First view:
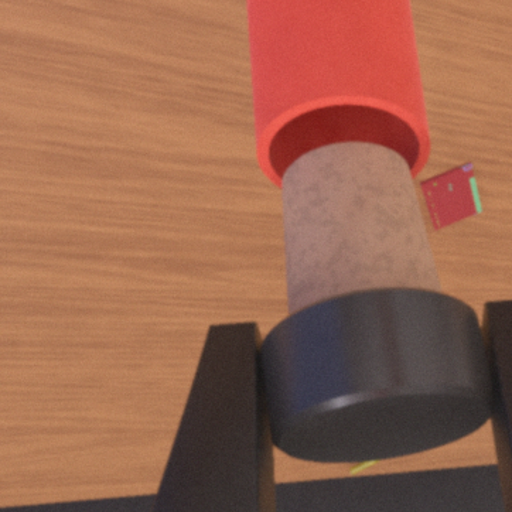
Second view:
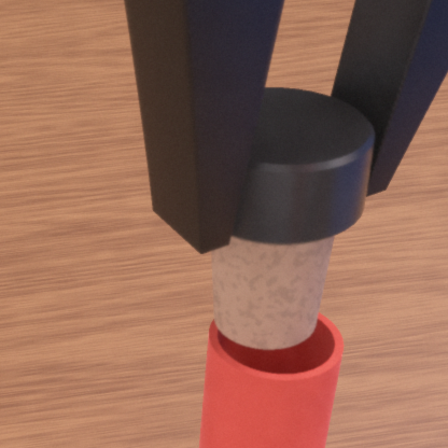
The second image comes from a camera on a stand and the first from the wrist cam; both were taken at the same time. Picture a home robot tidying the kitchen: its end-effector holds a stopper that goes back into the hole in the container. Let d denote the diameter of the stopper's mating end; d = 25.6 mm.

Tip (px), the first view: [346, 182]
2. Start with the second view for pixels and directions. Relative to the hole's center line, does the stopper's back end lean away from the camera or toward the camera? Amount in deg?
Toward, 2 degrees
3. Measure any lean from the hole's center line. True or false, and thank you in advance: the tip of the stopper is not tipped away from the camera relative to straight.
False
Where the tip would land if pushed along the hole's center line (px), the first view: [345, 169]
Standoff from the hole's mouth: 0.3 cm
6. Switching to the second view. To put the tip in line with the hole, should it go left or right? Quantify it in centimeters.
Right, 0.3 cm
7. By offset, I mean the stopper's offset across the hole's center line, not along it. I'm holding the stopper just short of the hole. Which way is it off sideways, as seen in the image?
Left.
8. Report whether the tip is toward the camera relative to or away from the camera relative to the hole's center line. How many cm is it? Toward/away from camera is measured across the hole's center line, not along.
Away, 0.3 cm
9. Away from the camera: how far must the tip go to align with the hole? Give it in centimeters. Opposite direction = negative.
-0.3
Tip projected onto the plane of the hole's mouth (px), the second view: [263, 327]
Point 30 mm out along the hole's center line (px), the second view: [292, 217]
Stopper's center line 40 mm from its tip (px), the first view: [380, 395]
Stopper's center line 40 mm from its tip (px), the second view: [278, 153]
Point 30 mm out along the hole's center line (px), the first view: [362, 313]
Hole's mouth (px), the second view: [276, 337]
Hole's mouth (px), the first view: [345, 154]
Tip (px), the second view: [264, 317]
